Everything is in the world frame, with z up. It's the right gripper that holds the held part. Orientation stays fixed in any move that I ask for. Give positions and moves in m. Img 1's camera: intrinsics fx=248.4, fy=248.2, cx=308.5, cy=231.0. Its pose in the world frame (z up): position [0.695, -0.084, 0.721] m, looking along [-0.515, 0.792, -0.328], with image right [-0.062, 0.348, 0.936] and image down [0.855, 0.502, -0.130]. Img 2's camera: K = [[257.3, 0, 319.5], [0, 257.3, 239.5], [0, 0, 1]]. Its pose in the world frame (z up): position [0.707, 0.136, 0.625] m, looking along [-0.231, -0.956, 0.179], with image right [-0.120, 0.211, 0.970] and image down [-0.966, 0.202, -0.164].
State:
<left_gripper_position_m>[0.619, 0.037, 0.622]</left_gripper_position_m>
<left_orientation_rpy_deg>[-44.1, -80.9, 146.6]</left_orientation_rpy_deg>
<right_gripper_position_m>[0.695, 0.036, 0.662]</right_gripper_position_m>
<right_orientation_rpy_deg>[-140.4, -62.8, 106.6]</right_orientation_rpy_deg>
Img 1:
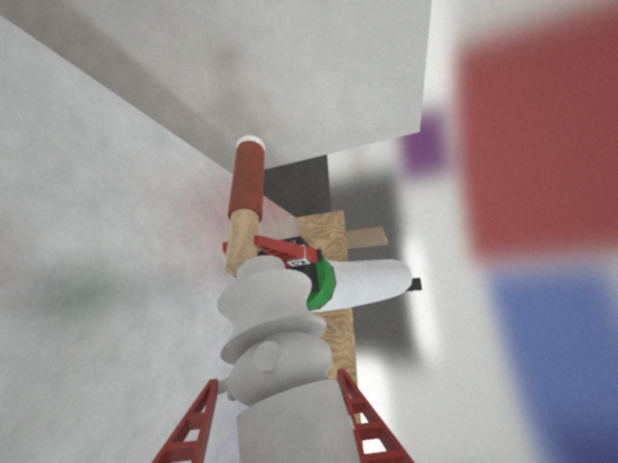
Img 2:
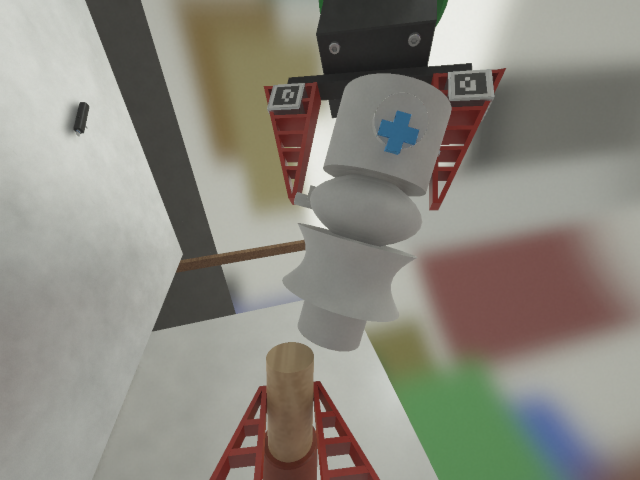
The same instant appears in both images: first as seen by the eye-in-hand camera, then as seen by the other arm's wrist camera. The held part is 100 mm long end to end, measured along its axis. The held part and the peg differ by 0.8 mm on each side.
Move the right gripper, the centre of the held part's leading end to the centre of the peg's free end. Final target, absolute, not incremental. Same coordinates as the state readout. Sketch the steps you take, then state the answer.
Now at [0.695, 0.036, 0.662]
Move by [-0.004, 0.004, -0.018]
x: 0.695 - 0.004 = 0.691
y: 0.036 + 0.004 = 0.040
z: 0.662 - 0.018 = 0.644
=> [0.691, 0.040, 0.644]
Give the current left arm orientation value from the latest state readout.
[-44.1, -80.9, 146.6]
